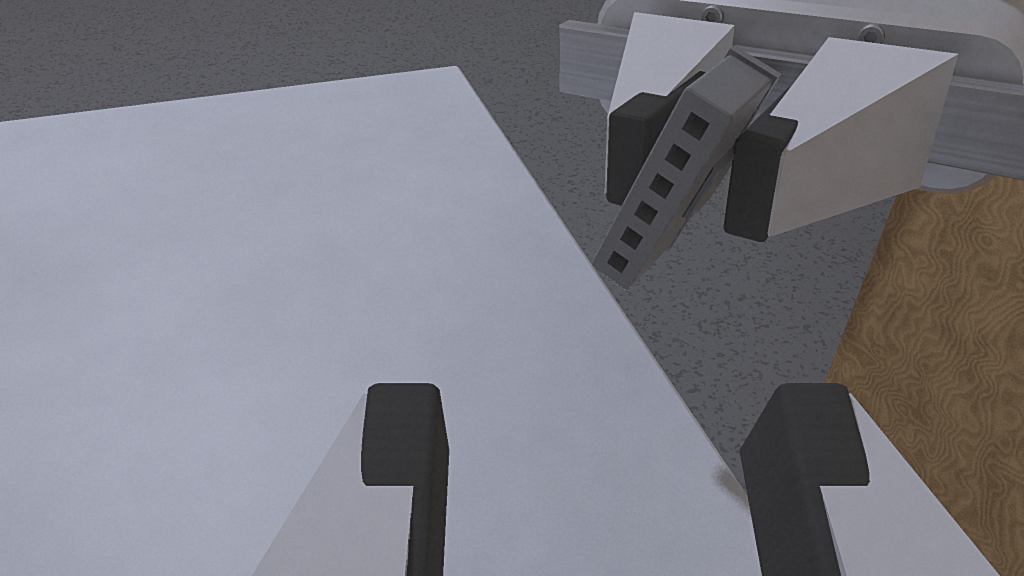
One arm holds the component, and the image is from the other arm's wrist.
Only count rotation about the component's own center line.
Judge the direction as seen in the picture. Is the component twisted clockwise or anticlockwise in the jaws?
Clockwise
